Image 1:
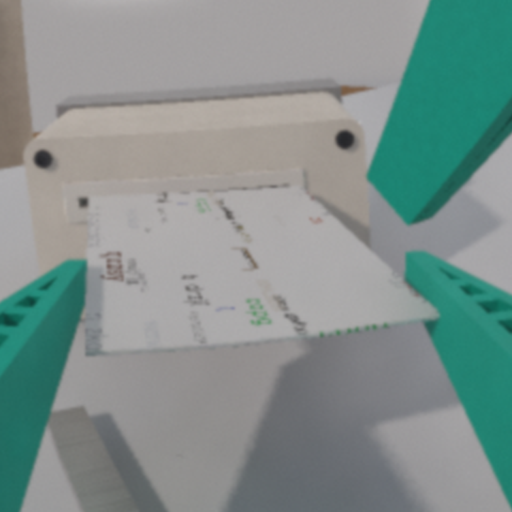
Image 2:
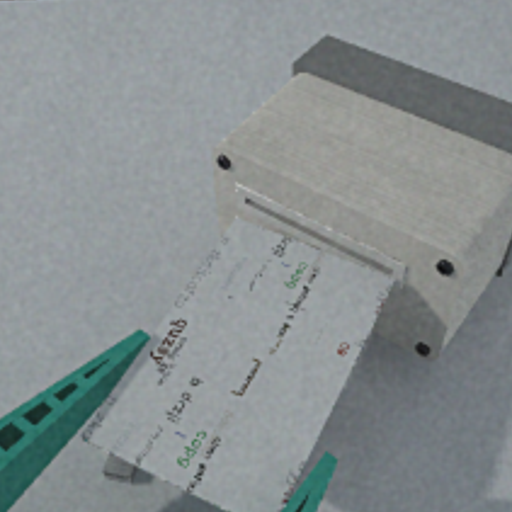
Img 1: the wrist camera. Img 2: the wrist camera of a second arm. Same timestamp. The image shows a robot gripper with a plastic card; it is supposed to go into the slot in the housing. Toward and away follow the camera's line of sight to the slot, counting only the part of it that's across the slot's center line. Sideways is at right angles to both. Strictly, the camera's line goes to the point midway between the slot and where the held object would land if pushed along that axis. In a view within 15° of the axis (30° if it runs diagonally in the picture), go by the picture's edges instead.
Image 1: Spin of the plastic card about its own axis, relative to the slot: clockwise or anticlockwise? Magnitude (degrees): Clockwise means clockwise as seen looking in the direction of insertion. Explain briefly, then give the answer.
Across its tip, its midline runs from x=94, y=197 to x=295, y=187
Matched to the slot, that would run from x=94, y=203 to x=294, y=181
So it's rolled about 3° clockwise
Answer: 3 deg clockwise
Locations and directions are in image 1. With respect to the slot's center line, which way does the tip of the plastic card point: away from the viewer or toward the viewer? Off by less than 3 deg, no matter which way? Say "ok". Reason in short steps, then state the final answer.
Tip at x=196, y=193
50 mm back along its center line: x=229, y=260
If it were straight, that would be at x=186, y=264
The difference has a component of 9.5 px toward the viewer
At about 4.83 px/mm, that's 9.5 / 4.83 = 2.0 mm
Its rear end leans asin(2.0 / 50) = 2° that way, so its tip points away from the viewer
Answer: ok
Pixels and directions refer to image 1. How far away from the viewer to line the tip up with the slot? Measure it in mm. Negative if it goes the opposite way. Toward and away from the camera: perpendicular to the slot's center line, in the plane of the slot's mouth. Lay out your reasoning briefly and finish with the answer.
Image 1: tip at x=196, y=193, slot at x=183, y=197
Image 2: tip at x=313, y=248, slot at x=315, y=235
Let g be the gap along the axis, d the offset away from image 1's camera, and s the offset to the right in image 1
s ≈ 3.1 mm
In image 1 it looks -1.7 mm out along the axis: 0.28 g + 0.96 d - 0.03 s = -1.7
In image 2 it looks 3.3 mm out along the axis: 0.81 g + 0.58 d - 0.12 s = 3.3
Solving: g = 7.2 mm, d = -3.8 mm
Answer: +3.8
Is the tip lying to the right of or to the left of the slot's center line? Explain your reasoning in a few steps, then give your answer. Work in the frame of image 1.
Tip at x=196, y=193, slot at x=183, y=197
Gap along the axis ≈ 7.3 mm
Pushed straight in, it lands at x=197, y=186
Its miss has a component of 11.8 px to the right
Scale that way ≈ 3.83 px/mm
Offset = 11.8 / 3.83 = 3.1 mm
Answer: right
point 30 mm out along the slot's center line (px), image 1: x=176, y=234
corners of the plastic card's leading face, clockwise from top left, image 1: x=94, y=196, x=295, y=185, x=295, y=189, x=94, y=199
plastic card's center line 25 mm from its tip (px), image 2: x=278, y=305
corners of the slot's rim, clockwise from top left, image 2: x=245, y=197, x=392, y=270, x=391, y=276, x=245, y=203
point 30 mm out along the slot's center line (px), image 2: x=260, y=295
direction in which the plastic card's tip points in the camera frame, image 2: [0.44, -0.71, 0.55]
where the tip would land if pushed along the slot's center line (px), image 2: x=326, y=233
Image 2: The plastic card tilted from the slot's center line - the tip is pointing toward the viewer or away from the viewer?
away
